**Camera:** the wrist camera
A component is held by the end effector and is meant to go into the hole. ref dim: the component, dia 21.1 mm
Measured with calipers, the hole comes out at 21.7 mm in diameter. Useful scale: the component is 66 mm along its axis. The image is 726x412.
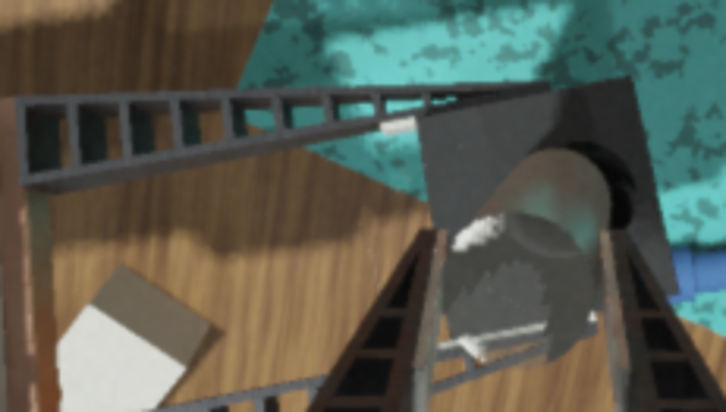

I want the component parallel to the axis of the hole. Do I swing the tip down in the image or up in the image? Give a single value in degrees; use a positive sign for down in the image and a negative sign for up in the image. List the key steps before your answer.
Tip at (556, 202)
50 mm back along its center line: (529, 262)
If it were straight, that would be at (548, 173)
The difference has a component of 88.5 px down in the image
At about 6.81 px/mm, that's 88.5 / 6.81 = 13.0 mm
Its back end leans asin(13.0 / 50) = 15° that way, so its tip points up in the image
=> +15

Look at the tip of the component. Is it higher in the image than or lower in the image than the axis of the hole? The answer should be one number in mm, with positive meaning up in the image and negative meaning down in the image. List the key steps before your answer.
Tip at (556, 202), hole at (582, 196)
Gap along the axis ≈ 4.4 mm
Pushed straight in, it lands at (556, 204)
Its miss has a component of 8.3 px down in the image
Scale that way ≈ 5.14 px/mm
Offset = 8.3 / 5.14 = 1.6 mm
=> -1.6

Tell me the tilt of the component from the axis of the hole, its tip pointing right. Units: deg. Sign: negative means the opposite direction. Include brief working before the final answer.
Tip at (556, 202)
50 mm back along its center line: (529, 262)
If it were straight, that would be at (548, 173)
The difference has a component of 19.5 px left
At about 6.65 px/mm, that's 19.5 / 6.65 = 2.9 mm
Its back end leans asin(2.9 / 50) = 3° that way, so its tip points right
=> +3

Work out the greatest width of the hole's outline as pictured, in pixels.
111 px

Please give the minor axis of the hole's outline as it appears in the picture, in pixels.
108 px

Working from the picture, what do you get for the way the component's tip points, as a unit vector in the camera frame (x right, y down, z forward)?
[0.10, 0.03, 0.99]

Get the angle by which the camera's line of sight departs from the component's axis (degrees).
11°

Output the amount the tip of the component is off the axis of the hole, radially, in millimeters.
5.3 mm
